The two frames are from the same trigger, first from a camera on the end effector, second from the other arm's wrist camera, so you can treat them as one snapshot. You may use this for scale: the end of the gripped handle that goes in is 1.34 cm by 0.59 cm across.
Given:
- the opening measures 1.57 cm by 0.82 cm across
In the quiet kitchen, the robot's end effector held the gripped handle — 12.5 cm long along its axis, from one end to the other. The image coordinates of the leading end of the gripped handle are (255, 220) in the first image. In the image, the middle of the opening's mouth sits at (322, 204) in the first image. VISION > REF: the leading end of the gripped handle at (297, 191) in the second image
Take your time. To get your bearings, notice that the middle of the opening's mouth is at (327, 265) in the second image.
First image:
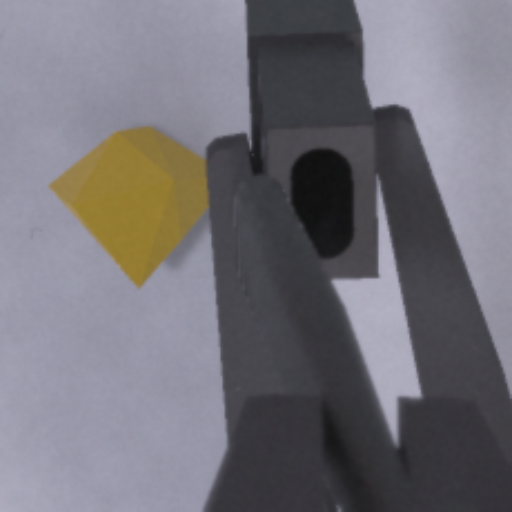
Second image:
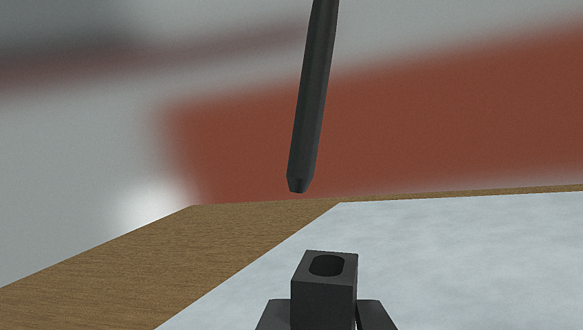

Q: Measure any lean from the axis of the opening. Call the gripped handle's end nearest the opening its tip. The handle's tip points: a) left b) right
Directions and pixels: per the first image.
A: a
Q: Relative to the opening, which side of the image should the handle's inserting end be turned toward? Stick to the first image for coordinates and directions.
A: Right
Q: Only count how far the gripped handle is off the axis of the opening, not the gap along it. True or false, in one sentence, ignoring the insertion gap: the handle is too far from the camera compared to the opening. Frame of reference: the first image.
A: False, it is not too far from the camera.
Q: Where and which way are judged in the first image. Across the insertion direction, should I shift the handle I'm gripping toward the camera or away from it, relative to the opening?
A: I should shift it away from the camera.
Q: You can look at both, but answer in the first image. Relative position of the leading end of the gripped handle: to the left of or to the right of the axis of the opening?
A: Left
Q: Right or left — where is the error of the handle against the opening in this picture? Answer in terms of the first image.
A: Left
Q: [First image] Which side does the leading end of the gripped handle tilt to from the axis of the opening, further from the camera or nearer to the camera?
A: Further
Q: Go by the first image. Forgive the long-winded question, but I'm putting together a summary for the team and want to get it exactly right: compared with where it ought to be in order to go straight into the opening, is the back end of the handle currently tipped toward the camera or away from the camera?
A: Toward
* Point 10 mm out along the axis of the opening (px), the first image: (327, 235)
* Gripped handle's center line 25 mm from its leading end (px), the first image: (287, 292)
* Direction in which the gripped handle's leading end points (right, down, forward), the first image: [-0.10, -0.15, 0.98]
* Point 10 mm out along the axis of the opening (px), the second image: (328, 226)
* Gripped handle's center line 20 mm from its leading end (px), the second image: (309, 115)
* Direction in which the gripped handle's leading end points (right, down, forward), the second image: [-0.15, 0.99, 0.08]
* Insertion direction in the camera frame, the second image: [-0.02, 0.99, 0.15]
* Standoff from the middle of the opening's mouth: 17.3 mm
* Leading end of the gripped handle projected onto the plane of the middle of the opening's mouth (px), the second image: (296, 254)
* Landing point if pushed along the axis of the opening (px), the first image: (253, 166)
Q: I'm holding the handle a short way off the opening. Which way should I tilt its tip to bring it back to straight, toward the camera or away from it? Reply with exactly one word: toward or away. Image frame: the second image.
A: away
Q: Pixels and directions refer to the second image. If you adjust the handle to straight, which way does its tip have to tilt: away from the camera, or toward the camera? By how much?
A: Away from the camera, 5 degrees
